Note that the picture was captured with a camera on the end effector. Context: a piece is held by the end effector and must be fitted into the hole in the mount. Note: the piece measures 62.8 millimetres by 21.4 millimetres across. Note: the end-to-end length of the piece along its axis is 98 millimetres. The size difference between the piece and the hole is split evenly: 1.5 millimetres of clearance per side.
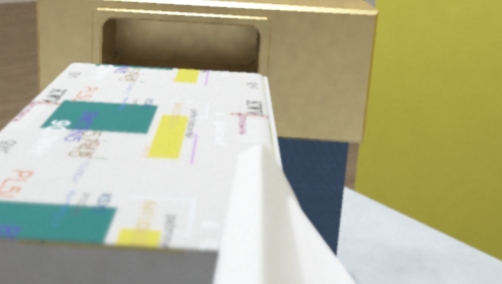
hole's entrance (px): (180, 51)
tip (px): (165, 100)
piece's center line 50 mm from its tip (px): (140, 169)
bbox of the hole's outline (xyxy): [101, 18, 261, 84]
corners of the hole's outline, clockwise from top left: (101, 18), (261, 27), (257, 84), (101, 75)
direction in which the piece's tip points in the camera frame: [0.01, -0.23, 0.97]
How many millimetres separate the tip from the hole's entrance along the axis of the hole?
Can't tell exactly from nearly end-on: roughly 40 to 65 mm. A side view would settle it.
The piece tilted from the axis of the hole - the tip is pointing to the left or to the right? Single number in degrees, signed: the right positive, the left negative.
0
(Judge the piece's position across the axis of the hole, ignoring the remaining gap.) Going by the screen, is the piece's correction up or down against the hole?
The correction is up on the screen.
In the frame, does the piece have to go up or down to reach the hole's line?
It has to go up in the frame.
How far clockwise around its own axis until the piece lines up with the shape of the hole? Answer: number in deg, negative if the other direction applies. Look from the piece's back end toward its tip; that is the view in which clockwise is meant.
0
